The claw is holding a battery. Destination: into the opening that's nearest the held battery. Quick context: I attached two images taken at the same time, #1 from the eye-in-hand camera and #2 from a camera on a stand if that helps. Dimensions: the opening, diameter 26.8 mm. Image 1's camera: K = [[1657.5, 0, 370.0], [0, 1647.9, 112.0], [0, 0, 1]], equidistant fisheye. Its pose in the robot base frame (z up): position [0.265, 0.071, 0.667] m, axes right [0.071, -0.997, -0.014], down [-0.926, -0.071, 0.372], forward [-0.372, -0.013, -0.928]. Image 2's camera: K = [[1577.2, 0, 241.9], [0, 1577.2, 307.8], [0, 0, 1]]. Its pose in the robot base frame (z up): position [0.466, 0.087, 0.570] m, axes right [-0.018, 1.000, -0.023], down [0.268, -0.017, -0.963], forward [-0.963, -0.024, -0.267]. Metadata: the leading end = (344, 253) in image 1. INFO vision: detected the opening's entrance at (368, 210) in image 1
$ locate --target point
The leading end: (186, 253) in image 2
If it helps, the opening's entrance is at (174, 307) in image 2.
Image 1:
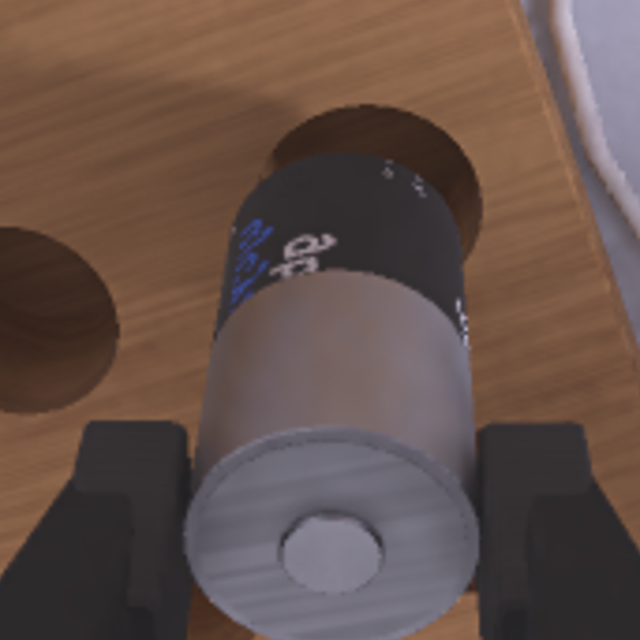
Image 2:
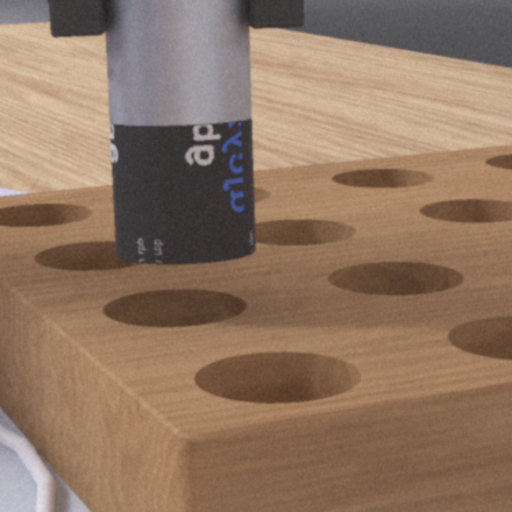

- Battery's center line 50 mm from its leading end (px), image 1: (331, 547)
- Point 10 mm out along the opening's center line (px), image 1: (366, 248)
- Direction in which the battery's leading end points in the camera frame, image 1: [0.01, -0.44, 0.90]
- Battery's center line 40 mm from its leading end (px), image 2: (177, 34)
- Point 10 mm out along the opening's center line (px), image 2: (172, 255)
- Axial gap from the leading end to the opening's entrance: 10.0 mm
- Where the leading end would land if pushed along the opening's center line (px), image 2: (187, 306)
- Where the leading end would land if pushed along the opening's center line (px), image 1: (347, 214)
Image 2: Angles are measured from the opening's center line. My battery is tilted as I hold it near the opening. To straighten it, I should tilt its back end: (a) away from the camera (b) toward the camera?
b
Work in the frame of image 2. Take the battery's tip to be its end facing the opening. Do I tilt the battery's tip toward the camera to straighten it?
No.
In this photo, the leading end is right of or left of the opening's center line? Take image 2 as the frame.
Right
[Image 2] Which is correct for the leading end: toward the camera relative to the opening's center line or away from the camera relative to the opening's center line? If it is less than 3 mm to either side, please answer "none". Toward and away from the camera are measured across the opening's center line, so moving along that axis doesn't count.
none
